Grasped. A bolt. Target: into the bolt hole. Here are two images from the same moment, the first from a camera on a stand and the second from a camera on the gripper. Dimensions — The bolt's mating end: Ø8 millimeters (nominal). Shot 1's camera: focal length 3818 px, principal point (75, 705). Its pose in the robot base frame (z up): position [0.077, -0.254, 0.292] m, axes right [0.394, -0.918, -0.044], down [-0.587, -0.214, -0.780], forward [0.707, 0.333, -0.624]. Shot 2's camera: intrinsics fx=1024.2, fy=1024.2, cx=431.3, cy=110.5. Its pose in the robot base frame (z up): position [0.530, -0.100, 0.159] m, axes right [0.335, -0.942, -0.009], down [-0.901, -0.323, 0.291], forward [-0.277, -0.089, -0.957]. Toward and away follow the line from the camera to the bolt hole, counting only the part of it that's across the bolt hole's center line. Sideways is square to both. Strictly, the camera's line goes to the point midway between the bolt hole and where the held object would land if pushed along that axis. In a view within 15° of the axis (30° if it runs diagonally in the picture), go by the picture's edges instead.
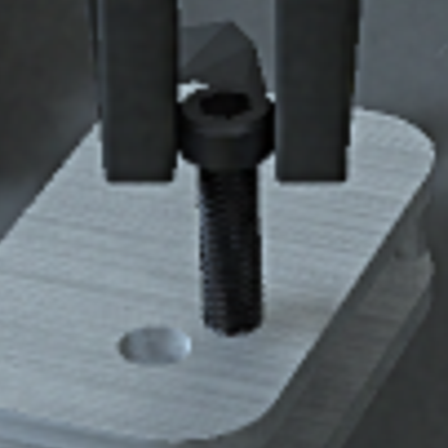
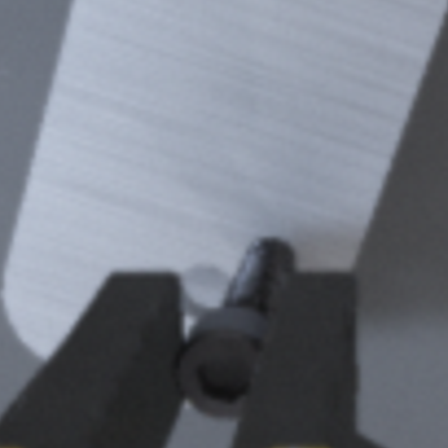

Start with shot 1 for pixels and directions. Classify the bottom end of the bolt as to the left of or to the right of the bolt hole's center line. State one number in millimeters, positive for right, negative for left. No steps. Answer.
10
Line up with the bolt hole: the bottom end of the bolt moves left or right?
Left
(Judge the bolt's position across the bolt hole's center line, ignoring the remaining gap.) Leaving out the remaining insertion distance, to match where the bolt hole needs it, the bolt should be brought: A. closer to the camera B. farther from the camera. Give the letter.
A
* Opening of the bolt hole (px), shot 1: (154, 346)
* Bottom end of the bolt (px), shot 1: (233, 320)
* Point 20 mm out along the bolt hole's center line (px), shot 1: (149, 211)
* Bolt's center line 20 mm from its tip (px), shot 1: (228, 186)
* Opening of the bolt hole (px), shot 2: (206, 293)
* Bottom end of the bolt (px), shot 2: (271, 260)
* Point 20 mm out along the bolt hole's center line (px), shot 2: (171, 365)
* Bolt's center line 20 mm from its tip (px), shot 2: (244, 328)
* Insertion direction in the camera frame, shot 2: [0.01, -0.29, 0.96]
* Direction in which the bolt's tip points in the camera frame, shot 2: [0.02, -0.29, 0.96]
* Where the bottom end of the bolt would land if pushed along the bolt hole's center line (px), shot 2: (271, 259)
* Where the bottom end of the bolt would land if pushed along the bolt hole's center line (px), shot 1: (233, 322)
